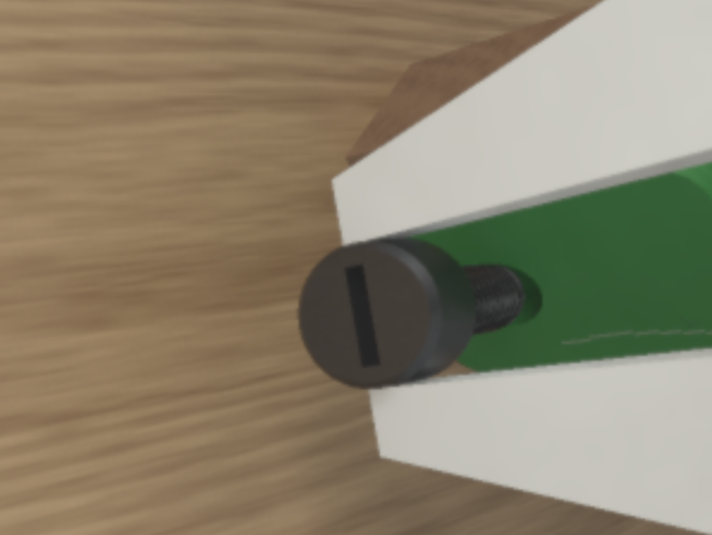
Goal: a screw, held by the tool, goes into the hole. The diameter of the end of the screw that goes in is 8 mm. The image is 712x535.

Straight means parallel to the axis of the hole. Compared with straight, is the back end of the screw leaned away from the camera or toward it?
Toward the camera

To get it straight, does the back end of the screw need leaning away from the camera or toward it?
Away from the camera

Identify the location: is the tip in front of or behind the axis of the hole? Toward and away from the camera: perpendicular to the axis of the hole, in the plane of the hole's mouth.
in front

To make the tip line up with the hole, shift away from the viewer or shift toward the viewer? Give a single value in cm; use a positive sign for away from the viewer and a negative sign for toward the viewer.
0.10

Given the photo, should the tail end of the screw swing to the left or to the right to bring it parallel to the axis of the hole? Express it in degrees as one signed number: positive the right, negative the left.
20

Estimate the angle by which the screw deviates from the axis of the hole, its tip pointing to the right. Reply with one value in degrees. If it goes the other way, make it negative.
20
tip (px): (489,297)
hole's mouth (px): (499,295)
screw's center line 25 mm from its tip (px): (378,313)
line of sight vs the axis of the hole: 41°
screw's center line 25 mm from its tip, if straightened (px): (412,439)
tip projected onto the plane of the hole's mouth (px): (495,286)
